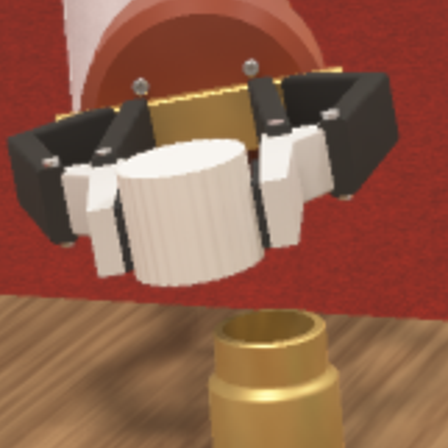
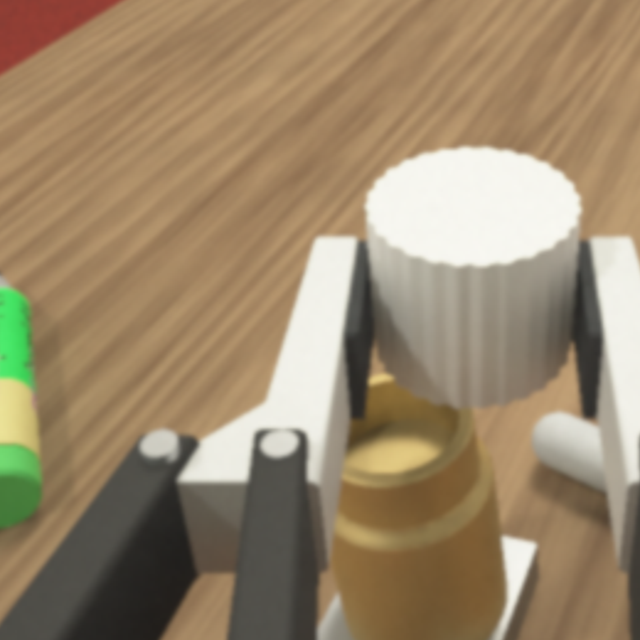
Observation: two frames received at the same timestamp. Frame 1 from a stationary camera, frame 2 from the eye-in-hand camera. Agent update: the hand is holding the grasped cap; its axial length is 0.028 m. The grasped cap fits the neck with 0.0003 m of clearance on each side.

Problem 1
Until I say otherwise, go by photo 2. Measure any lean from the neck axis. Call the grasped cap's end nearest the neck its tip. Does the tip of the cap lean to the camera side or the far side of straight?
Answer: It leans to the far side, by 1.9°.
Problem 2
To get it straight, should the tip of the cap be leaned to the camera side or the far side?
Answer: Lean it 1.9° to the camera side.
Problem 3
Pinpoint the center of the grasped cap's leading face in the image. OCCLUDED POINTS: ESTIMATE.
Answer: x=473, y=339
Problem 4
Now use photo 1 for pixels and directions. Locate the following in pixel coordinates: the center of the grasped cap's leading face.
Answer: x=200, y=264
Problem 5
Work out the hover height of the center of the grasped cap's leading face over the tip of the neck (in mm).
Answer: 18.1
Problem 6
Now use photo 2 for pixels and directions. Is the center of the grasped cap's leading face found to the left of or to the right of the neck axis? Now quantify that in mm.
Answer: 16.2 mm right
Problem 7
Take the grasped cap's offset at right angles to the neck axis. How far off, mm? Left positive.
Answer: -16.2 mm
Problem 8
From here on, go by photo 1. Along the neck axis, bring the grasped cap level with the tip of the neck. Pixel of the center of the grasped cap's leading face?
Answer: x=206, y=331
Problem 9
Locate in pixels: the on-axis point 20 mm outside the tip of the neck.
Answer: x=262, y=252
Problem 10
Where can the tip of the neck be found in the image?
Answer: x=268, y=326
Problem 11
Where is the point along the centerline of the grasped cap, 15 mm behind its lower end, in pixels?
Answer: x=189, y=208
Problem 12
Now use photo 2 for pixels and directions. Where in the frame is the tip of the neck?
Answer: x=394, y=423
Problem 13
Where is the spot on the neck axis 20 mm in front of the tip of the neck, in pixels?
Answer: x=378, y=338
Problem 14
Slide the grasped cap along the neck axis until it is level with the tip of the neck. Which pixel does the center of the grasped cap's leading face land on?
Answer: x=483, y=416
